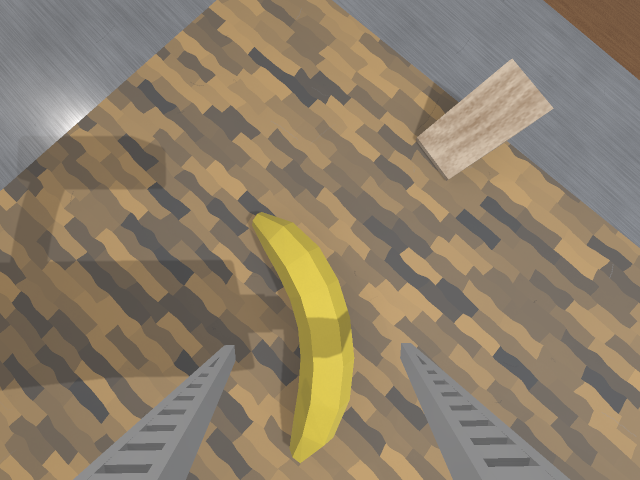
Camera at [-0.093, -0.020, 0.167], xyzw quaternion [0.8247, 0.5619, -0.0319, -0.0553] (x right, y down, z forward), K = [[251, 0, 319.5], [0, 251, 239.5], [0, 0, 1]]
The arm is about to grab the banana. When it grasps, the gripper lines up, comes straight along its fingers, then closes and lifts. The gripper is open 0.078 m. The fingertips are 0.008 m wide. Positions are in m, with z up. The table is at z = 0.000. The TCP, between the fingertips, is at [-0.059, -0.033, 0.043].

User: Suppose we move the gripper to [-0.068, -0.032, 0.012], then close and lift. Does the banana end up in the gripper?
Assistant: Yes

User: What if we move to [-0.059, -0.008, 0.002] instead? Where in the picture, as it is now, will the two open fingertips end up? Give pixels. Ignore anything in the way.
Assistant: [292, 317] and [414, 315]
